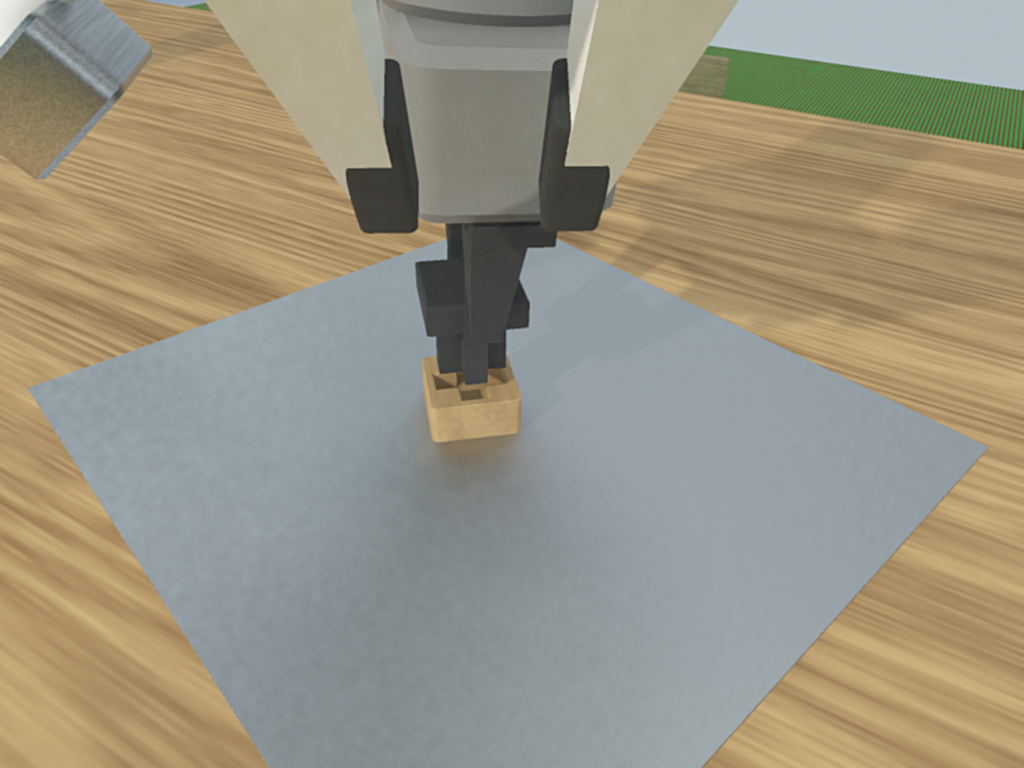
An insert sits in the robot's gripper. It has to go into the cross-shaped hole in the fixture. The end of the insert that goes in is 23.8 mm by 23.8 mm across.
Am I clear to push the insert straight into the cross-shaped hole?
Yes. It's lined up and straight, so guide it straight in.

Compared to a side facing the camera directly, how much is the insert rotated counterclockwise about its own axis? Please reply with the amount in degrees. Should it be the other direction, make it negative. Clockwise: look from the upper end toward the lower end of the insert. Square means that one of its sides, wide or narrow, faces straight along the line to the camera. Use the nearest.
8.7
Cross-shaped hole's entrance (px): (470, 377)
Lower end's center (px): (471, 364)
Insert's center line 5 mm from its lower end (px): (471, 353)
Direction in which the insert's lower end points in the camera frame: [-0.02, 0.80, 0.59]
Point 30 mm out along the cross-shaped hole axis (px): (469, 306)
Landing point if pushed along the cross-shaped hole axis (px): (471, 377)
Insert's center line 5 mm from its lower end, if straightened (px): (471, 353)
